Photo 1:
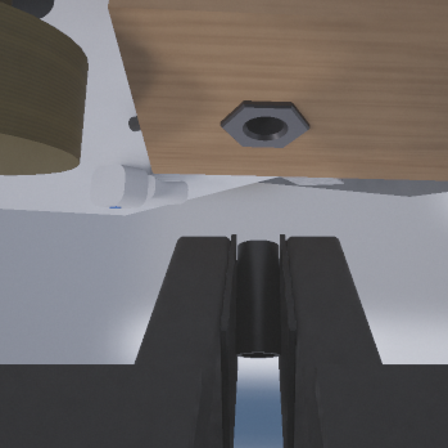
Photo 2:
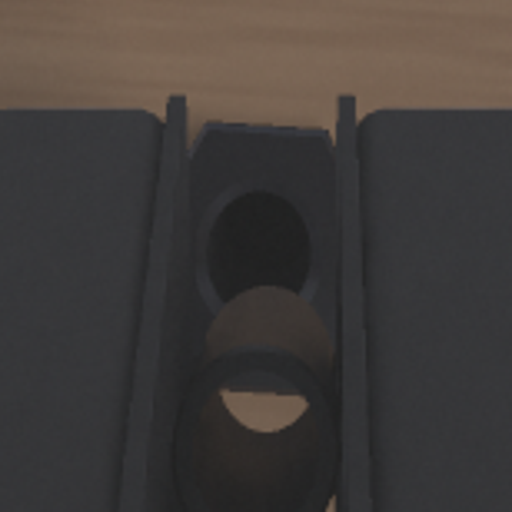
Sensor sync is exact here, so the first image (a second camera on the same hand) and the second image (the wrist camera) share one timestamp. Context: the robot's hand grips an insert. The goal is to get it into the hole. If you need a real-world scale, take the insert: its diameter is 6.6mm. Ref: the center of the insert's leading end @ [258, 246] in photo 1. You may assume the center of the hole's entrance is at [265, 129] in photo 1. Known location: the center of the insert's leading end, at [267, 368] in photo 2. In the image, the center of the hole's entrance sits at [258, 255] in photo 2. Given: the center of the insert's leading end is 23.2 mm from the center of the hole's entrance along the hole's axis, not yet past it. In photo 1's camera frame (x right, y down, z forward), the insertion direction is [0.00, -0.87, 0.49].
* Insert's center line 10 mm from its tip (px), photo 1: [258, 311]
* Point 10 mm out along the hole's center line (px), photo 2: [252, 276]
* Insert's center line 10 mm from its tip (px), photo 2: [260, 414]
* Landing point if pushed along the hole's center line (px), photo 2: [277, 296]
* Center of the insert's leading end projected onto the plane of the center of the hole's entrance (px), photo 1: [258, 122]
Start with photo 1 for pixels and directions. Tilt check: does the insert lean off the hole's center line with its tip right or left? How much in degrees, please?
0 degrees
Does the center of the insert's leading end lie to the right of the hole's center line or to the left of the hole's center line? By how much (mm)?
1.3 mm left
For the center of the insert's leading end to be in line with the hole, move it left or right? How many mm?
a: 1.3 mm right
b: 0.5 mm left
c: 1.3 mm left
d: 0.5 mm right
a
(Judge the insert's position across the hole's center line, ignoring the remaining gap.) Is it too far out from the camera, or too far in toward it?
Too far in toward the camera, 2.2 mm.
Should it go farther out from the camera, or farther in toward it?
Farther out from the camera, 2.2 mm.
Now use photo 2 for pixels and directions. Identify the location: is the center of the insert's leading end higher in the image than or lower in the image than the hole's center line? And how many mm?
2.2 mm lower
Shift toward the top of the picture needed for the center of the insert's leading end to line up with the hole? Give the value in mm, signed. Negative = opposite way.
+2.2
